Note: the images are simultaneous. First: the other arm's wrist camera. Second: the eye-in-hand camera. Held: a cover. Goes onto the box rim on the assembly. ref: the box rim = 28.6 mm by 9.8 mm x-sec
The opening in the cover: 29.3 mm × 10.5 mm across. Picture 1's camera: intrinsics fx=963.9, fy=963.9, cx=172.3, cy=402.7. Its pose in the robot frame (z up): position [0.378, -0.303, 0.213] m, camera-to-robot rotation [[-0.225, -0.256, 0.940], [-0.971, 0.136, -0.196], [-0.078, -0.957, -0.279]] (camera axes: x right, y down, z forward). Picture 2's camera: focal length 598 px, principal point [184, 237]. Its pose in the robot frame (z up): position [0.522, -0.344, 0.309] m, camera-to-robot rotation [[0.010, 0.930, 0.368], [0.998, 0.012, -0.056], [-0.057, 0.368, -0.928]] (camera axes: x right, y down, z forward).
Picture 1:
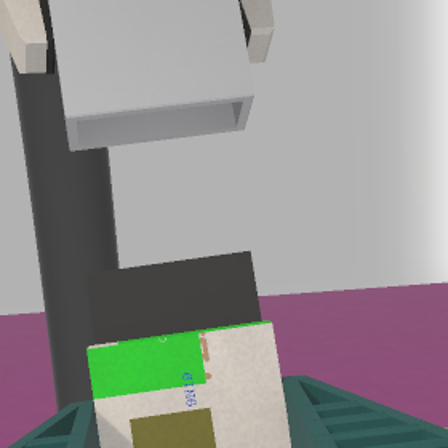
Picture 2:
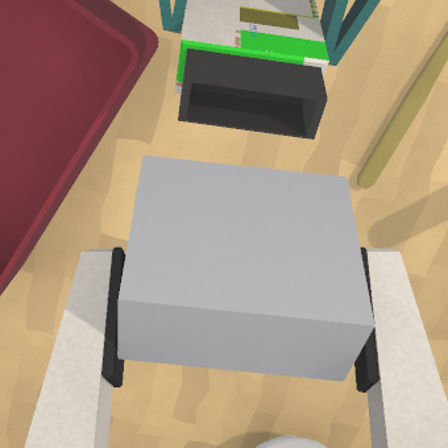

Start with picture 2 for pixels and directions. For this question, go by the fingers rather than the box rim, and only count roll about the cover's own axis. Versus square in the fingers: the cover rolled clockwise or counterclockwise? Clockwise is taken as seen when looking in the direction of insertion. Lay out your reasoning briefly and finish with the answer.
Across its leading end, its midline runs from [141, 186] to [334, 207]
Square in the fingers, that would run from [142, 197] to [337, 196]
So it's rolled about 9° clockwise
Final answer: Clockwise
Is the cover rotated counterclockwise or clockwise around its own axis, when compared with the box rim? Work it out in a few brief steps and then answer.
Across its leading end, its midline runs from [141, 186] to [334, 207]
Matched to the box rim, that would run from [141, 184] to [333, 209]
So it's rolled about 2° counterclockwise
Final answer: Counterclockwise
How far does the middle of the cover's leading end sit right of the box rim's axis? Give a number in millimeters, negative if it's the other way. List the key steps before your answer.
Leading end at [238, 197], box rim at [250, 110]
Gap along the axis ≈ 26.6 mm
Pushed straight on, it lands at [237, 111]
Its miss has a component of 13.2 px left
Scale that way ≈ 5.0 px/mm
Offset = 13.2 / 5.0 = 2.6 mm
Final answer: -2.6
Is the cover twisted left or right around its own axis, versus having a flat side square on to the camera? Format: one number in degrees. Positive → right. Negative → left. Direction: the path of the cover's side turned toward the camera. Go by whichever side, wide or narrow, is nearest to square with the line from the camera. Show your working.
Across its leading end, its midline runs from [141, 186] to [334, 207]
Square to the camera, that would run from [142, 197] to [337, 196]
So it's rolled about 9° right
Final answer: +9
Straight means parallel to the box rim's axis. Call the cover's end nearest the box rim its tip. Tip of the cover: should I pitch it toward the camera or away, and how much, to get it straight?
Away, 2°
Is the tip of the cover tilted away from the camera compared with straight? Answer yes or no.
no
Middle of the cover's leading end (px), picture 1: [159, 124]
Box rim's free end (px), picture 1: [167, 269]
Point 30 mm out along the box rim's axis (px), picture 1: [142, 106]
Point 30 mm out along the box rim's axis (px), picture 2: [254, 209]
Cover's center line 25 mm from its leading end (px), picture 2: [238, 317]
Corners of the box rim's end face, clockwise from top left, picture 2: [183, 78], [327, 98], [314, 139], [177, 120]
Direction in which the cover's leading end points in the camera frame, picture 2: [0.06, -0.73, 0.68]
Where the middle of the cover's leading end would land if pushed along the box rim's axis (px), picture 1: [181, 268]
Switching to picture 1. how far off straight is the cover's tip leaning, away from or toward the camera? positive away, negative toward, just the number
-3°
